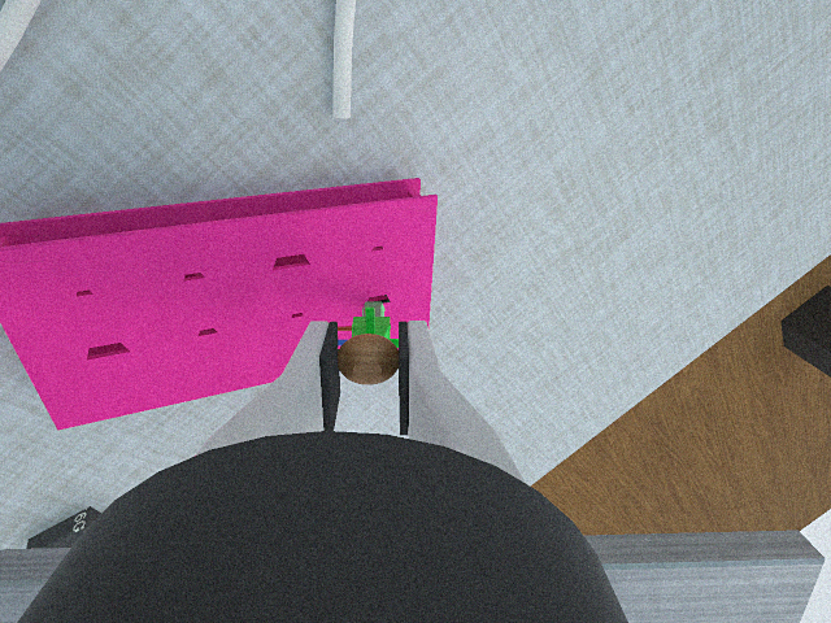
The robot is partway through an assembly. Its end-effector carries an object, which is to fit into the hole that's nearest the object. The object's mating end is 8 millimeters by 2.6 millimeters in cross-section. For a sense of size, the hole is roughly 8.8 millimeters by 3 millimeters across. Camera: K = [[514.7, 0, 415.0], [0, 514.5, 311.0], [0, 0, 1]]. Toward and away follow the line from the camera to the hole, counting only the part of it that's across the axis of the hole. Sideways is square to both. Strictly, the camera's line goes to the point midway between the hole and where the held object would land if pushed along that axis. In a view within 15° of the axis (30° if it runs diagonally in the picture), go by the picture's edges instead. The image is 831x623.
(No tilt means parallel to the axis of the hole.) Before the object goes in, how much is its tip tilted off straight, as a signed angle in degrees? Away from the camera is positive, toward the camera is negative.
+21°
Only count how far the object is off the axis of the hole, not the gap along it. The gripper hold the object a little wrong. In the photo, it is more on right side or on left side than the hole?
Left side
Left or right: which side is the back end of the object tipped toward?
Left
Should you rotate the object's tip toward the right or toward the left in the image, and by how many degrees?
Toward the left, 12°
